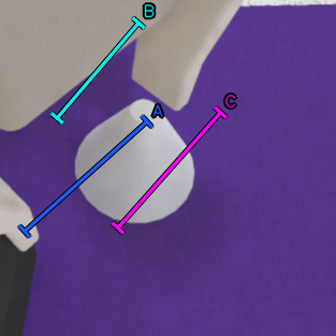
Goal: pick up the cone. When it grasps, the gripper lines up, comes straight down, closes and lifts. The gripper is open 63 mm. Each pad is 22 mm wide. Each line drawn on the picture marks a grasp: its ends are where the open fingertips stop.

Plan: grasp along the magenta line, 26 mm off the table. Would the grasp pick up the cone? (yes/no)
no
